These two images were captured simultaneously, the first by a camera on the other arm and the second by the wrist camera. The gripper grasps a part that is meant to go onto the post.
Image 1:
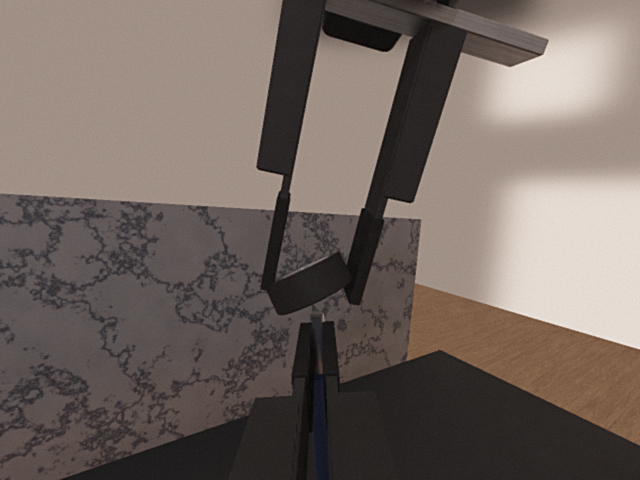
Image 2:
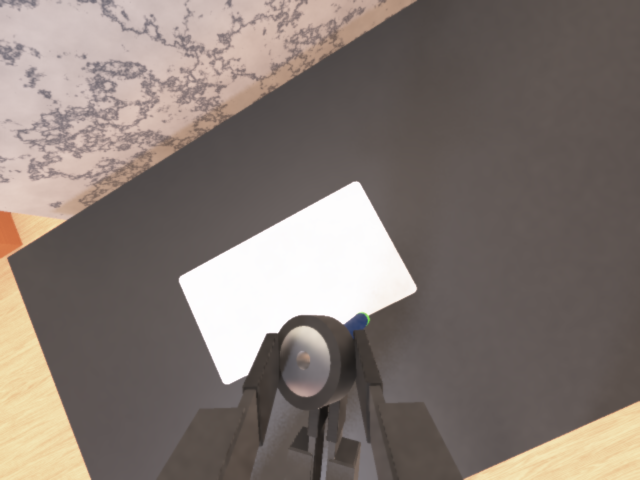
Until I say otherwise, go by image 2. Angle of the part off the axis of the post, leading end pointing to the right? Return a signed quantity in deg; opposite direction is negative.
20.7

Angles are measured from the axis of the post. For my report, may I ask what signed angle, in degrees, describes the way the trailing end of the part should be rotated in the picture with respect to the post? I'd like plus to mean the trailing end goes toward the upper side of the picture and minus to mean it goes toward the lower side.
-7.1°
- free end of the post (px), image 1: (316,312)
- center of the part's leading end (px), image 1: (315,296)
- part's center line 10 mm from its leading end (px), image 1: (306,277)
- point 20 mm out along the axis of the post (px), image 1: (314,272)
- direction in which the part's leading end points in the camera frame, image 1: [0.42, 0.91, -0.02]
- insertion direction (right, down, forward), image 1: [0.07, 0.99, 0.08]
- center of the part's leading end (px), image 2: (322,357)
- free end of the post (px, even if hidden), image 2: (327,352)
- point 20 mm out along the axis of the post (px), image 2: (316,364)
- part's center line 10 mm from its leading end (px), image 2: (310,359)
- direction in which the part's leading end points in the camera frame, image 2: [0.60, 0.21, 0.78]
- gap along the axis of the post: 8.3 mm
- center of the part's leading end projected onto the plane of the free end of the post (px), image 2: (327,353)
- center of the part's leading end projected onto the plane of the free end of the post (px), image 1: (316,313)

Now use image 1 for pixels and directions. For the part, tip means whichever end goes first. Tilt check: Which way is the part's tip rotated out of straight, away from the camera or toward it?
The tip is rotated 6.1° toward the camera.

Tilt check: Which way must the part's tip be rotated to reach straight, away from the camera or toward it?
The tip must be rotated 6.1° away from the camera.

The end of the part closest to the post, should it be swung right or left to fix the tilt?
It should be swung left.
